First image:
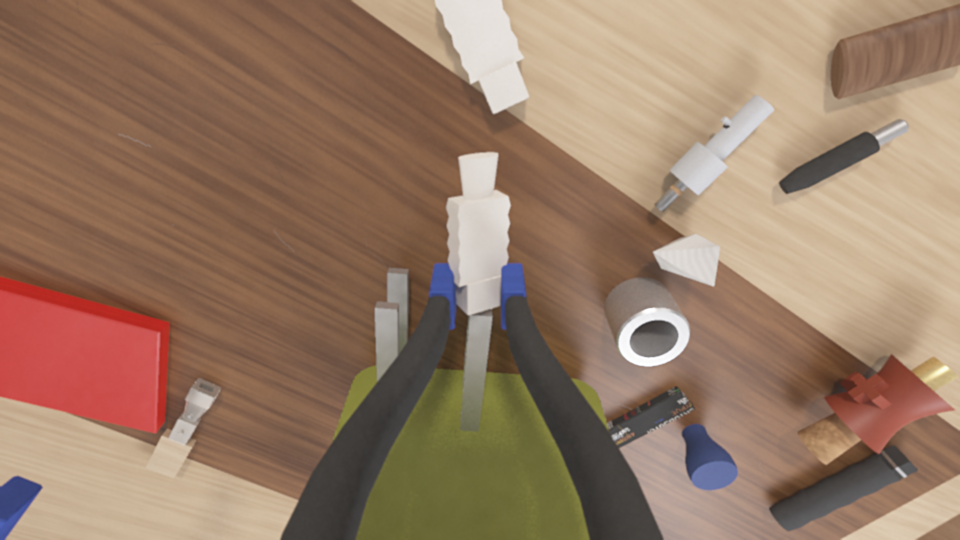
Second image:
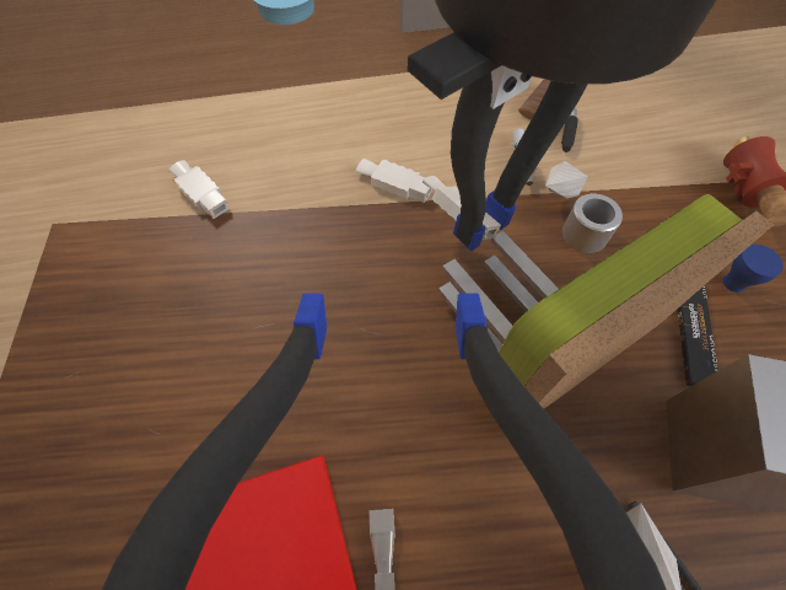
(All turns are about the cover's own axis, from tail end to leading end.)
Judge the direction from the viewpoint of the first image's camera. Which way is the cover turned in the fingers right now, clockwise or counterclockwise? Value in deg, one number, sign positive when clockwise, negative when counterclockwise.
-30
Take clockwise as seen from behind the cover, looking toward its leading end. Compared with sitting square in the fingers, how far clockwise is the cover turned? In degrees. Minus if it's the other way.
-30
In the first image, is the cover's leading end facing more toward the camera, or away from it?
away
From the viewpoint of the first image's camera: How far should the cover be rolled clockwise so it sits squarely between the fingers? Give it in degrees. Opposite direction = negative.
30
